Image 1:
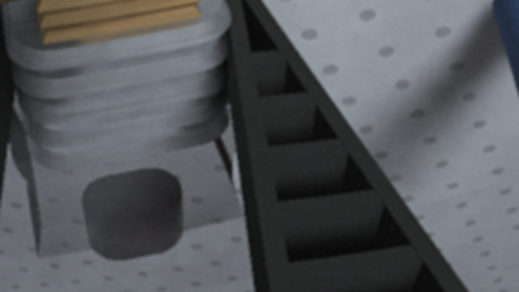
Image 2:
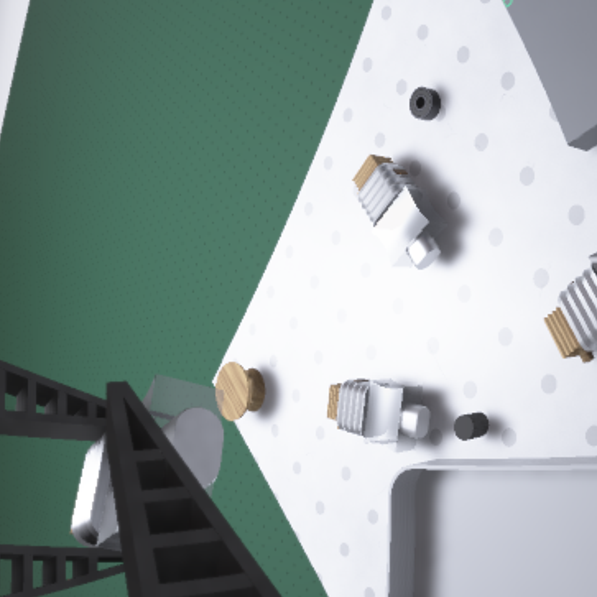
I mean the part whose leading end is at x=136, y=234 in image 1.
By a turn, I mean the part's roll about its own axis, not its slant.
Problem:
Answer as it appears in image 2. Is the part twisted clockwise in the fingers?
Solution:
Yes
